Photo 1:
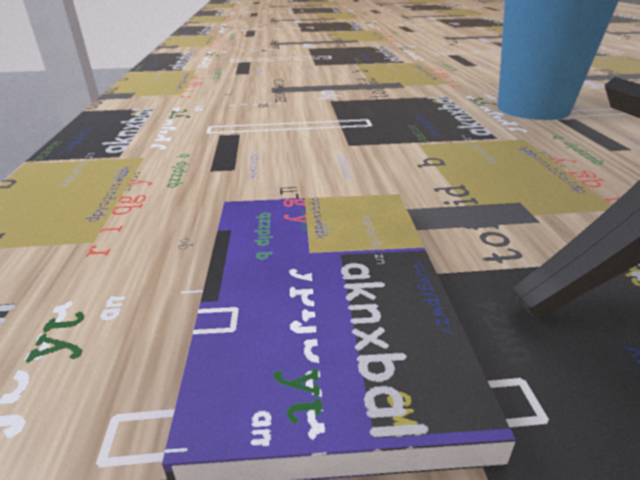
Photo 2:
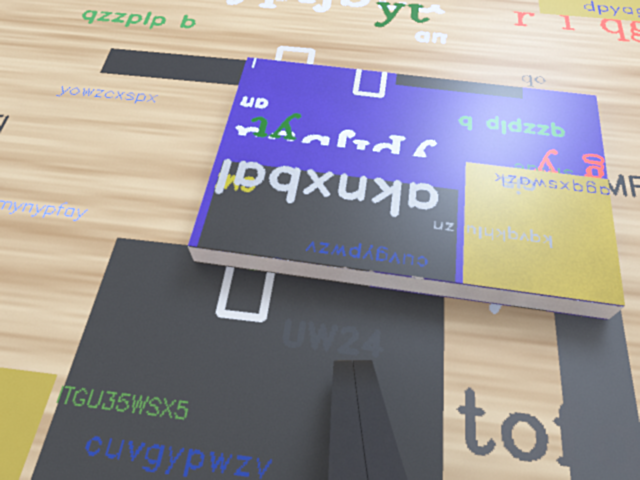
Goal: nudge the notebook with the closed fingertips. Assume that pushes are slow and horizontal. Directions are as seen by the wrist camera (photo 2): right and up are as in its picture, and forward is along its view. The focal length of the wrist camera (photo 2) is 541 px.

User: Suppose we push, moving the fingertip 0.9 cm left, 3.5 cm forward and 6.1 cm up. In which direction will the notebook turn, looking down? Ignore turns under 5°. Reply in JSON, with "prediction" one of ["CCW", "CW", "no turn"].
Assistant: {"prediction": "CW"}

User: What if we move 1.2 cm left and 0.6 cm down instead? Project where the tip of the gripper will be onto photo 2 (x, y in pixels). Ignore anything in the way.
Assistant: (310, 390)
